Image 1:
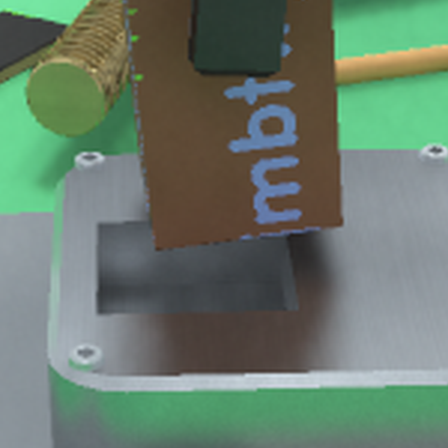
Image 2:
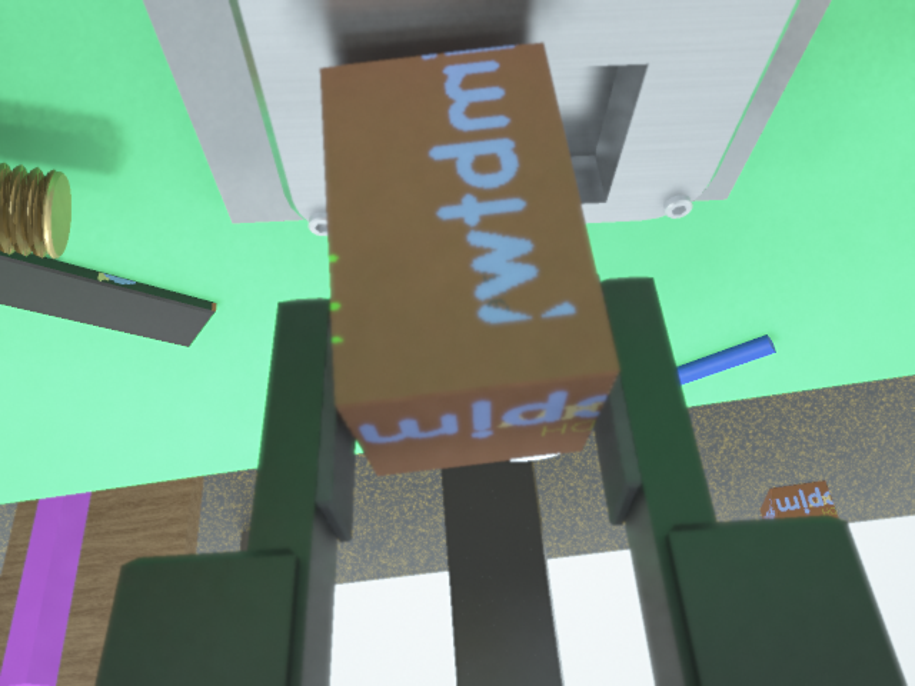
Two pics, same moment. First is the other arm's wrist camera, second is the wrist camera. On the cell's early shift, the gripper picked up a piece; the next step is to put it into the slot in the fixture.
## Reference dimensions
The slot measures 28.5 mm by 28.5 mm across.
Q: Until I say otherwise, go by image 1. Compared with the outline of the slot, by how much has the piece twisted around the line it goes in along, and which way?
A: Anticlockwise, 4°.
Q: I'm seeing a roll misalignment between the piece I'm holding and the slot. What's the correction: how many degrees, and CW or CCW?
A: 4° CW
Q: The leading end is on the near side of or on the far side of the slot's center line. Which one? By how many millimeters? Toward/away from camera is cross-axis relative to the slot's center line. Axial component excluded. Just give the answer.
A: 15 mm to the far side
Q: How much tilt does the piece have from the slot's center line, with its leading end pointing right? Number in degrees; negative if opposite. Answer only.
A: +5
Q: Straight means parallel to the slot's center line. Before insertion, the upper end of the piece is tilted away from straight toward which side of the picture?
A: Left
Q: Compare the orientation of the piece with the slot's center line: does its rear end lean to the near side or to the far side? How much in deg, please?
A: 2 degrees to the near side
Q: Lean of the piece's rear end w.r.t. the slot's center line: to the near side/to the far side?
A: Near side
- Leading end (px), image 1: (238, 195)
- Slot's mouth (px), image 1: (193, 264)
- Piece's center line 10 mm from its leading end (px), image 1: (233, 136)
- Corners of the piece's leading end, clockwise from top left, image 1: (140, 165), (314, 143), (343, 227), (155, 252)
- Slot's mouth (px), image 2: (533, 145)
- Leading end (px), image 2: (438, 130)
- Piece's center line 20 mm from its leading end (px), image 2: (454, 251)
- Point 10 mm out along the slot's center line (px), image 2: (543, 194)
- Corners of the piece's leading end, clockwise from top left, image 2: (319, 65), (543, 40), (530, 180), (357, 201)
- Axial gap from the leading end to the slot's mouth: 4 mm
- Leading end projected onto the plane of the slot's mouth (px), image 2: (436, 112)
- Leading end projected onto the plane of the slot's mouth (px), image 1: (237, 217)
